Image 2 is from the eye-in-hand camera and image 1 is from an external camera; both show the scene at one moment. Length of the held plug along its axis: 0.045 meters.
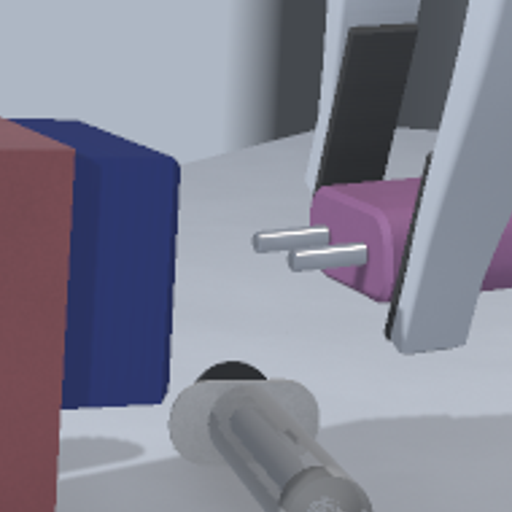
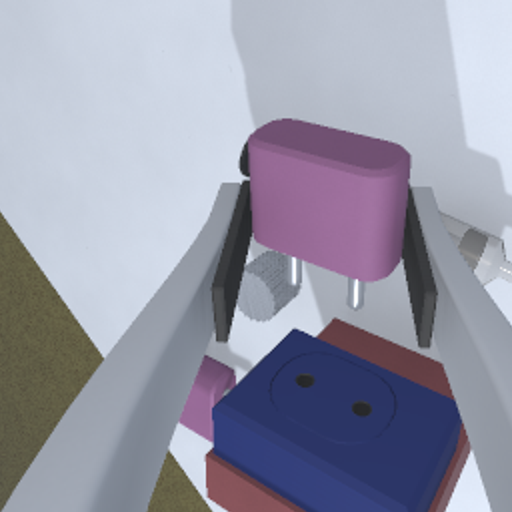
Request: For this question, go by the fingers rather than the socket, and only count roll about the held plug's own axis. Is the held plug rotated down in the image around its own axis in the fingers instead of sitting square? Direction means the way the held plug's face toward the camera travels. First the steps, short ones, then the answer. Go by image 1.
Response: Across its tip, its midline runs from [272, 241] to [272, 262]
Square in the fingers, that would run from [274, 243] to [270, 260]
So it's rolled about 29° up in the image
Answer: No

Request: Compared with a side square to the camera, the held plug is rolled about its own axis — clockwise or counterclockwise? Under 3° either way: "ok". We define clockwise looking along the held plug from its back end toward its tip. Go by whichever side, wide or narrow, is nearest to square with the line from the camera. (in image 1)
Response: Counterclockwise

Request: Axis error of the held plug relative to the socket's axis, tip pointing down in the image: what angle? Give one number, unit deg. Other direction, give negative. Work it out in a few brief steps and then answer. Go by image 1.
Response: Tip at [272, 251]
20 mm back along its center line: [368, 241]
If it were straight, that would be at [367, 249]
The difference has a component of 8.1 px up in the image
At about 5.14 px/mm, that's 8.1 / 5.14 = 1.6 mm
Its back end leans asin(1.6 / 20) = 5° that way, so its tip points down in the image
Answer: 5

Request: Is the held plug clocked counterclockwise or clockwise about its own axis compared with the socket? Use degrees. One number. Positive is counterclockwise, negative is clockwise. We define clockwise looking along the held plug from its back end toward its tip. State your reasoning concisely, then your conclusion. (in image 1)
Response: Across its tip, its midline runs from [272, 241] to [272, 262]
Matched to the socket, that would run from [272, 240] to [272, 262]
So it's rolled about 1° counterclockwise
Answer: 1

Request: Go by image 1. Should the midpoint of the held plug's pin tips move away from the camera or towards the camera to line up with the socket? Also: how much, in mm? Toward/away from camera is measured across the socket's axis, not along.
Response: 5.6 mm towards

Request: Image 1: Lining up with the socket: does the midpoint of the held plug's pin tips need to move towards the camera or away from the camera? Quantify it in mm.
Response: 5.6 mm towards
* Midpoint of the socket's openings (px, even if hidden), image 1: [119, 255]
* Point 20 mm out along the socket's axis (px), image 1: [222, 253]
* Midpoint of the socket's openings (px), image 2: [332, 394]
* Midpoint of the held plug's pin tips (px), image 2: [324, 293]
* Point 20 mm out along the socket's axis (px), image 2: [337, 338]
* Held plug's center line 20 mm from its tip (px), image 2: [325, 232]
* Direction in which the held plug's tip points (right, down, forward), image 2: [-0.01, 0.89, 0.46]
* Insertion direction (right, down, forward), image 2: [-0.05, 0.92, 0.40]
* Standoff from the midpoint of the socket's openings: 32.3 mm
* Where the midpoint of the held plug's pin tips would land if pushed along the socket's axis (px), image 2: [317, 384]
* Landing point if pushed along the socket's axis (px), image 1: [109, 255]
